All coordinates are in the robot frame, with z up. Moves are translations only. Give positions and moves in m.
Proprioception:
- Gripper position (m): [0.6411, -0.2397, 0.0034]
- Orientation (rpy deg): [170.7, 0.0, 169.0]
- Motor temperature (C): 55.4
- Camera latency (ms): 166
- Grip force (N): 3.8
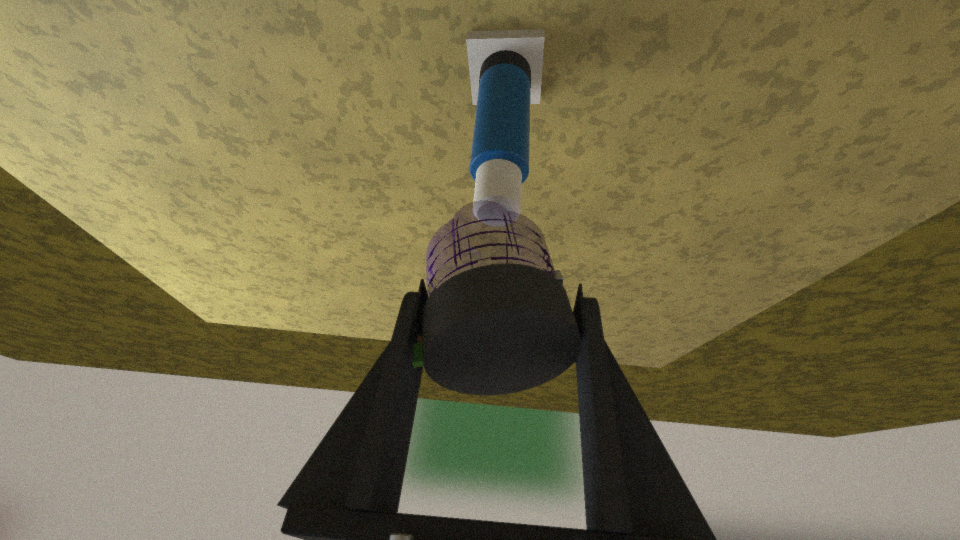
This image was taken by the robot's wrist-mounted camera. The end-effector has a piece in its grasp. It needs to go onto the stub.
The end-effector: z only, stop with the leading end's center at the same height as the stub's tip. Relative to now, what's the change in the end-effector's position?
[0.0000, 0.0000, -0.0061]

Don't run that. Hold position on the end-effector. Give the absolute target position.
[0.6411, -0.2397, 0.0034]
